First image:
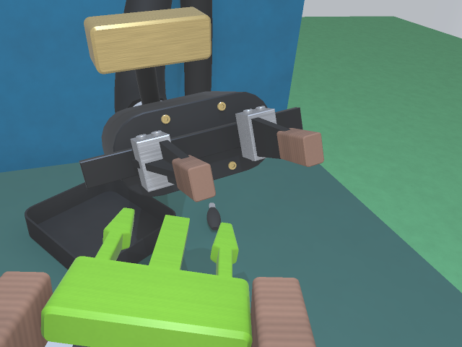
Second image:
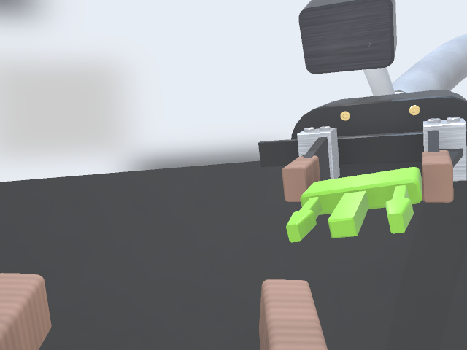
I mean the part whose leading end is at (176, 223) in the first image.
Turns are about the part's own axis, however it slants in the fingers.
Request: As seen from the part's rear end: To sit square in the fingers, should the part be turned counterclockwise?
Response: yes

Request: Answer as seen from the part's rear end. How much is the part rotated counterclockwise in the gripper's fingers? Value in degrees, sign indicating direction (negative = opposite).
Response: -7.8

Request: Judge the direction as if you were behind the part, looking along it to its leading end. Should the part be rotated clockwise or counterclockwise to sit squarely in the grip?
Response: counterclockwise

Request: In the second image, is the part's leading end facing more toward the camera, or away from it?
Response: toward
